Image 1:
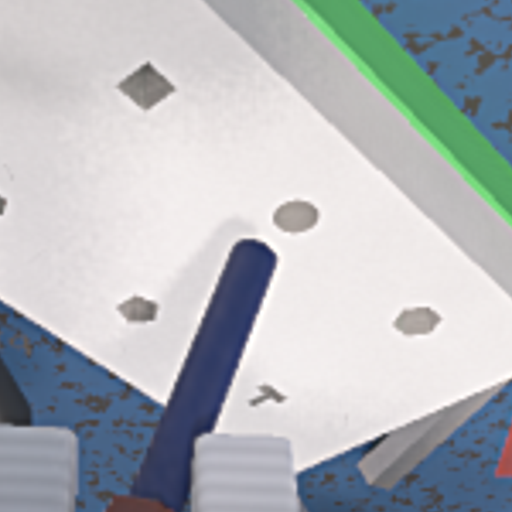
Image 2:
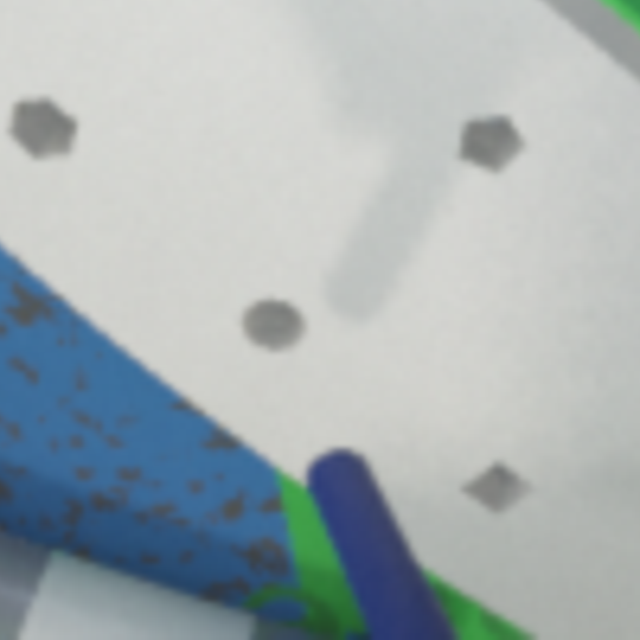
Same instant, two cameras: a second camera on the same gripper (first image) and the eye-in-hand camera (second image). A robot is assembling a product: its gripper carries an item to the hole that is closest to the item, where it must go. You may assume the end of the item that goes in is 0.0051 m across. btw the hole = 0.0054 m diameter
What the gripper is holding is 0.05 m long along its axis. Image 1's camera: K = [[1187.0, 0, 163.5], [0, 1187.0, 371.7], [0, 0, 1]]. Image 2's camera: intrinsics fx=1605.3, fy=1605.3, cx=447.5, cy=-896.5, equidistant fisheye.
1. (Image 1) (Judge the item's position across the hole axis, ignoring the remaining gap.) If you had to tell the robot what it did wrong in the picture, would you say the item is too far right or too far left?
I'd say it's too far left.
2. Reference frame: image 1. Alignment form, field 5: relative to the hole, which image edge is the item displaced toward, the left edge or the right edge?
Left edge
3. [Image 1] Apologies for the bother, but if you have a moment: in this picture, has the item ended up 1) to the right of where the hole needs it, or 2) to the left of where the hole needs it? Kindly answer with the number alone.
2
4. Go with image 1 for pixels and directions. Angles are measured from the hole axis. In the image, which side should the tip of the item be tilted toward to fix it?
Left
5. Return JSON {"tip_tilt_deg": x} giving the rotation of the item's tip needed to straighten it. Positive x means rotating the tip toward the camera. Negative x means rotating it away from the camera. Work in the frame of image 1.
{"tip_tilt_deg": 3}
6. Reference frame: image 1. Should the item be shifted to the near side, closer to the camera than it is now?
No
